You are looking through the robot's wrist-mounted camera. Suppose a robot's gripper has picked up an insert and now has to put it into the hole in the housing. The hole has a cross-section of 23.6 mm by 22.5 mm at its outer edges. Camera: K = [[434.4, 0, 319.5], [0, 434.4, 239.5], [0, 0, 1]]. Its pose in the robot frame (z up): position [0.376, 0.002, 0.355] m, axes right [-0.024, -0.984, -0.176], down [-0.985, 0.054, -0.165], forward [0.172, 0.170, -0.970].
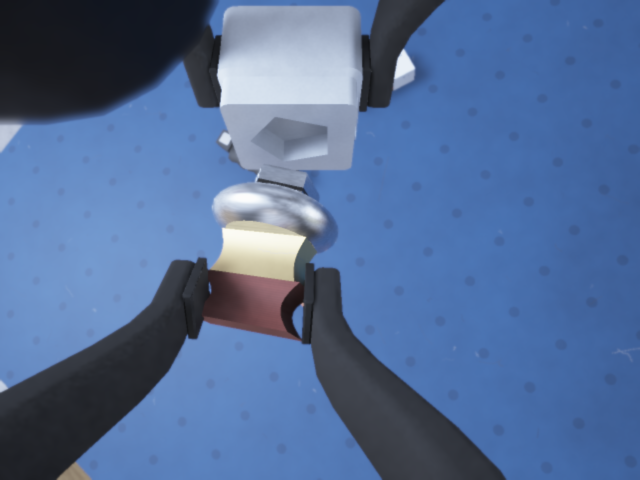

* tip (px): (286, 182)
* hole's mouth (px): (292, 141)
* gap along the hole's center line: 1.10 cm
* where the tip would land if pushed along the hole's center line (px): (288, 149)

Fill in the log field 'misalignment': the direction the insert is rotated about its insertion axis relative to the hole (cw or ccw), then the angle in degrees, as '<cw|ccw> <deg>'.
ccw 16

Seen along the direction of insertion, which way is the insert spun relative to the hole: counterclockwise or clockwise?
It's spun counterclockwise.

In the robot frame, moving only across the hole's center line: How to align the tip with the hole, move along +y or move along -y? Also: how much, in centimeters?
-y, 0.24 cm

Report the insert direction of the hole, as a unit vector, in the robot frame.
[0.99, 0.00, -0.17]

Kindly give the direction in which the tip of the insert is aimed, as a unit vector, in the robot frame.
[0.95, -0.21, -0.22]

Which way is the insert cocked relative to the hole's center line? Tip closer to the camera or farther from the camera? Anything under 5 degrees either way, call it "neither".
neither

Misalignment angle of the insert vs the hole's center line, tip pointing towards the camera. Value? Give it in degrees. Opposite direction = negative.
0

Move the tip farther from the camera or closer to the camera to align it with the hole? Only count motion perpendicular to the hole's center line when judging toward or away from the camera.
closer

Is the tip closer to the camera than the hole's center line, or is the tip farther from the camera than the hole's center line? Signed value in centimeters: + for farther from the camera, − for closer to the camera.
0.44

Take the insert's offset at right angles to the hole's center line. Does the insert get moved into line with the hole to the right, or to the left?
right

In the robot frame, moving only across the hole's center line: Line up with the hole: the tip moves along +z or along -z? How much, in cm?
+z, 0.39 cm
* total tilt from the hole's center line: 12 degrees
